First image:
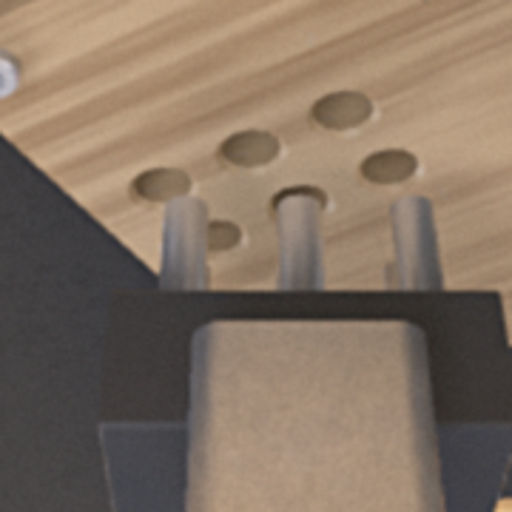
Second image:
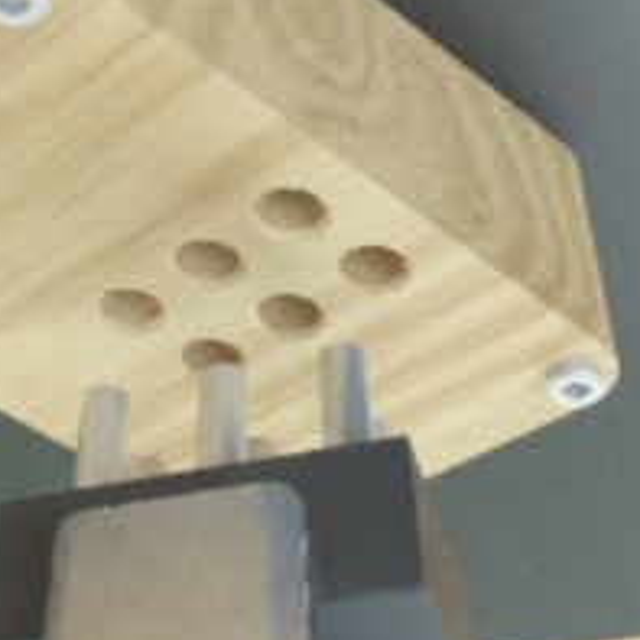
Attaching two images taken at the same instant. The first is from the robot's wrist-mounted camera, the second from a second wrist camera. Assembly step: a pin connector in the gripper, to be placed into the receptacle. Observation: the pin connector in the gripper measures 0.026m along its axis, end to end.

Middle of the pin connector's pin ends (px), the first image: (297, 240)
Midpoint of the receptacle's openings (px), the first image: (276, 180)
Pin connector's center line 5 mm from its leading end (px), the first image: (299, 281)
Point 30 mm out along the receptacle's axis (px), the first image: (298, 427)
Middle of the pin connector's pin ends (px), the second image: (240, 415)
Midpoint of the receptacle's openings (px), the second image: (247, 292)
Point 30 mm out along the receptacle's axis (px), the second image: (233, 591)
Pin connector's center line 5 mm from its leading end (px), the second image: (239, 461)
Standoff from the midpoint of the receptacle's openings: 11.1 mm
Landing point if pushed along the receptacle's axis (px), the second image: (245, 317)
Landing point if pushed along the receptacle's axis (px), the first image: (289, 158)
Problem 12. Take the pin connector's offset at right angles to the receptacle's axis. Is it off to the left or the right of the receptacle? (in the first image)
right
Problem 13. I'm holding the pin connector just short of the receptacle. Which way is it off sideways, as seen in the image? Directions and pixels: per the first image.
Right.
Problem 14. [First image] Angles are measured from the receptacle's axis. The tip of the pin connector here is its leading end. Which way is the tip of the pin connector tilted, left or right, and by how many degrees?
Right, 3 degrees
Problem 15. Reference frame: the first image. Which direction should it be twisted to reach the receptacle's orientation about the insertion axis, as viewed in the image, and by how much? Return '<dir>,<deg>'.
counterclockwise,30
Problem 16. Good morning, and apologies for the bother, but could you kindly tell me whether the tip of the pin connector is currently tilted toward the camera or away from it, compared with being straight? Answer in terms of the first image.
Toward
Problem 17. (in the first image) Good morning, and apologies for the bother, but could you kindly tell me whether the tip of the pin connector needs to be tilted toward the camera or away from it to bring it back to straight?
Away
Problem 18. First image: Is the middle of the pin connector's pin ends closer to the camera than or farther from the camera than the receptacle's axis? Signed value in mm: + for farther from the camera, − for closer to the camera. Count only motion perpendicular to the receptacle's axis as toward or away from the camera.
-4.0
